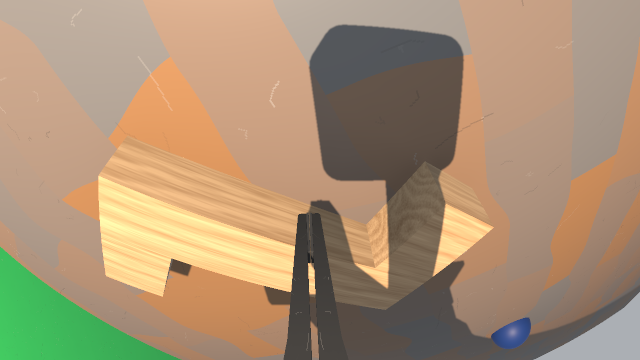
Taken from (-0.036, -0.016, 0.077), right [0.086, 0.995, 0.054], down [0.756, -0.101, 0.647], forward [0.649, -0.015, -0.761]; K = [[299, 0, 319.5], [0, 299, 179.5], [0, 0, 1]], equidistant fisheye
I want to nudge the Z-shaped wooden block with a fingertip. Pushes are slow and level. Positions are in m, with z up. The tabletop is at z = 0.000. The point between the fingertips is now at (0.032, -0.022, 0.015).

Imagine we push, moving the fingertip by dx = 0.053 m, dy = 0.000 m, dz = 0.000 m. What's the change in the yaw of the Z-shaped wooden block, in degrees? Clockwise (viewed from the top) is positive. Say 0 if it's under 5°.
27

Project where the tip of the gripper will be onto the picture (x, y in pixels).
(322, 296)

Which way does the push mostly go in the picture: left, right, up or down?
down

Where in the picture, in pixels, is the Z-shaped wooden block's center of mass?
(273, 242)
